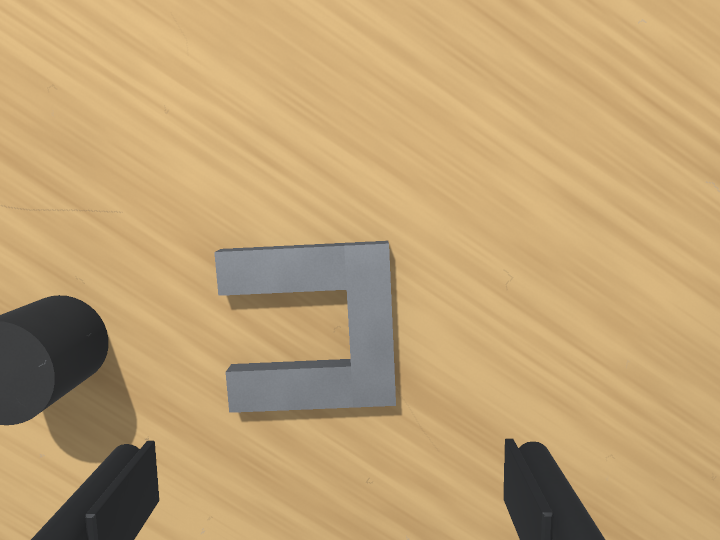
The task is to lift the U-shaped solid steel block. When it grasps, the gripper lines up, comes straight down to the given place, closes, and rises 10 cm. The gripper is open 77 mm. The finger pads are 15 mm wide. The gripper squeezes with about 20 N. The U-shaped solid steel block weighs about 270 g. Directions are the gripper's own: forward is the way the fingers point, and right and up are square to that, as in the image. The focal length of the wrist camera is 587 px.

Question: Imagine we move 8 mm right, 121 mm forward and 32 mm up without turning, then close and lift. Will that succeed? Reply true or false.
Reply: false

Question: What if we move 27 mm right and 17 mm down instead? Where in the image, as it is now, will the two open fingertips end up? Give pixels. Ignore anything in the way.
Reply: (280, 538) and (622, 537)
